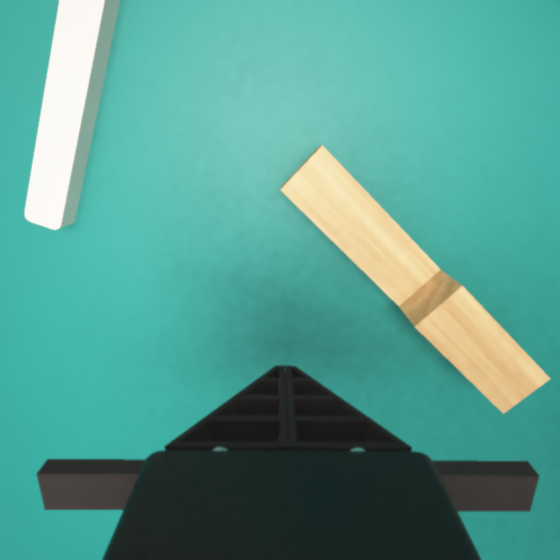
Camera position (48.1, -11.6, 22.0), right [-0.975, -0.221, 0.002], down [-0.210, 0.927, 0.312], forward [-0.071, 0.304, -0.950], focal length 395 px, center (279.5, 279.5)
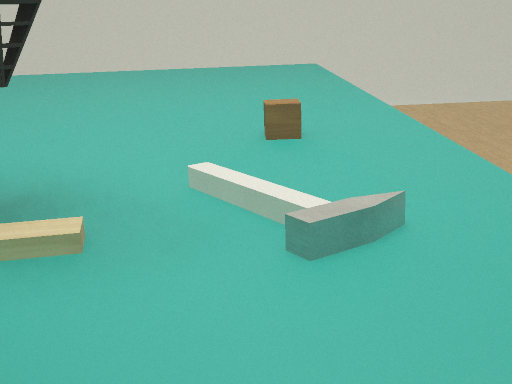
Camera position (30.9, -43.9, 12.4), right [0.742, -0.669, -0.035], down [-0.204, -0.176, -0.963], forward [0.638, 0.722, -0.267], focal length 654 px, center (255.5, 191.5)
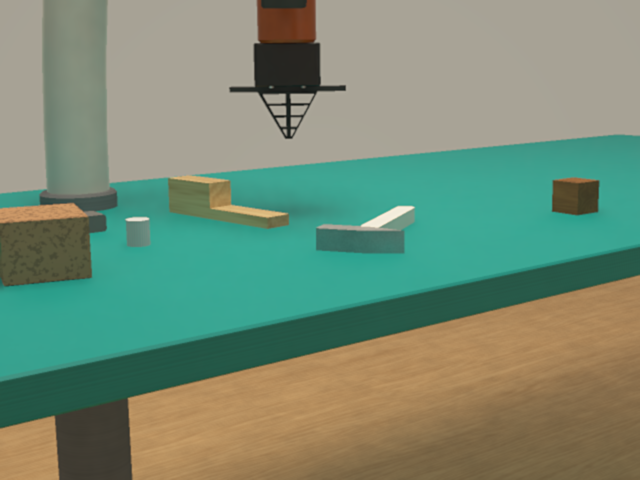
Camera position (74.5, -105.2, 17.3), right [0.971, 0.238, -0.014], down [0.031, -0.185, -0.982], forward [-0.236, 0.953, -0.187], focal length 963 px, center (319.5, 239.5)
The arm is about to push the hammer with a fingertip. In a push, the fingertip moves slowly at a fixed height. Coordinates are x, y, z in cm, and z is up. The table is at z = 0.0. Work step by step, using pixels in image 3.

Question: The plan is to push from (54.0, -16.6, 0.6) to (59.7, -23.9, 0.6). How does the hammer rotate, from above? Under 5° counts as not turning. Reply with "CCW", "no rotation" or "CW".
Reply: Center of mass: (357, 237)
Path: (334, 233) to (379, 249)
Looking along the push, its line passes 0.1 cm left of the center of mass.
The fingertip meets that side 44° from head-on, so it slides along it, and the force ends up left of the center of mass.
That turns it clockwise.
Answer: CW
